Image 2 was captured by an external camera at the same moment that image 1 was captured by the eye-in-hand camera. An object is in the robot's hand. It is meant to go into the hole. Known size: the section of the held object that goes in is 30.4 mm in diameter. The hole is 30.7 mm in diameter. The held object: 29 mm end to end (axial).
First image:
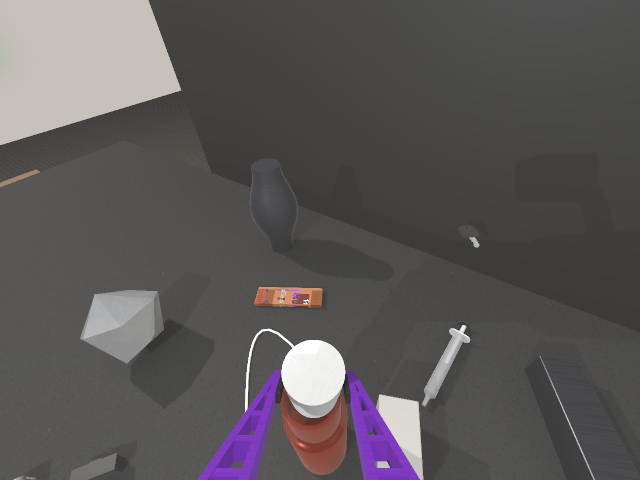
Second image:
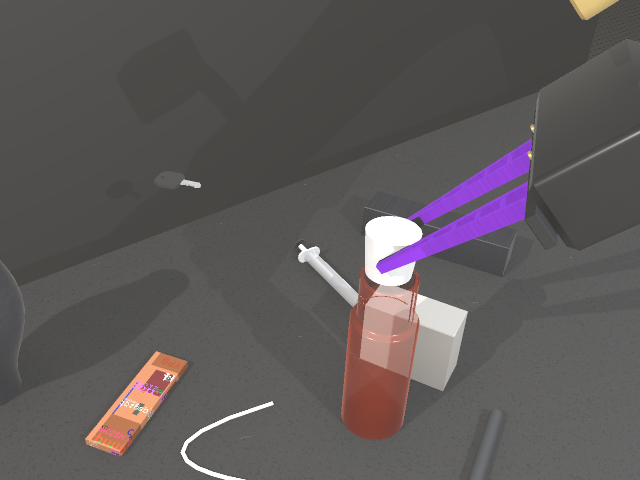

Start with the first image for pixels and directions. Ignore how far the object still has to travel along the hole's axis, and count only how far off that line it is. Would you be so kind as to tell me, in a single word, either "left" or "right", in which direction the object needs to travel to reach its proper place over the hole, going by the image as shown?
left

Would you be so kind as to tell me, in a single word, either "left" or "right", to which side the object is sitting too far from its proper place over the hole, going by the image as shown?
right

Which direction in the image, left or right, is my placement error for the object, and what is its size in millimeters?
Right, 2.6 mm

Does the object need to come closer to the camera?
Yes.

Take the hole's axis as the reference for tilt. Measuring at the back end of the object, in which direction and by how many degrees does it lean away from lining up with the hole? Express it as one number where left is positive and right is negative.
-3°

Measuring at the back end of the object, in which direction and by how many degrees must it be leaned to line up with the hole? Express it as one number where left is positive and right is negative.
+3°
